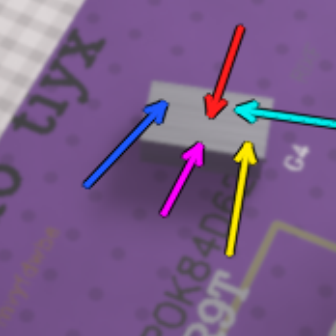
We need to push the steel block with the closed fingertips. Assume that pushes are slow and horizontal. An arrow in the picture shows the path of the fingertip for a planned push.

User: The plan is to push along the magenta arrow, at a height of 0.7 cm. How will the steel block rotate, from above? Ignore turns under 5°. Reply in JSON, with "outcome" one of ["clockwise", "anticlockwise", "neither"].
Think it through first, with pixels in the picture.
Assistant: The push goes from [163, 213] to [199, 146].
In the picture, it goes mostly up.
The center of mass is at [206, 130].
The push's line passes through the center of mass.
Pushing up, through the center of mass, slides it with almost no turn.
Answer: {"outcome": "neither"}
